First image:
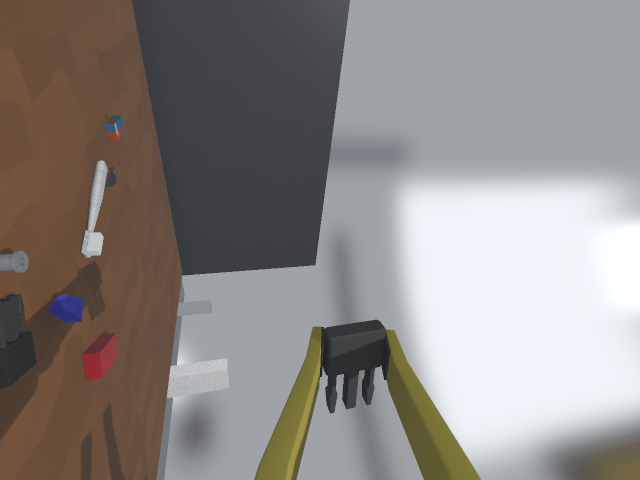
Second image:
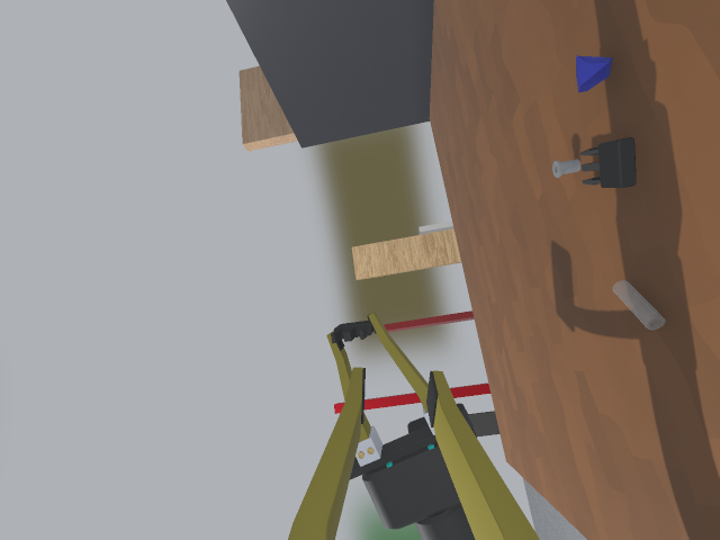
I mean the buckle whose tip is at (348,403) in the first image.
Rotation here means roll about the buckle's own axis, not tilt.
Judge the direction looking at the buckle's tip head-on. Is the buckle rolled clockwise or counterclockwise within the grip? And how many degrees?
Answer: 18° clockwise
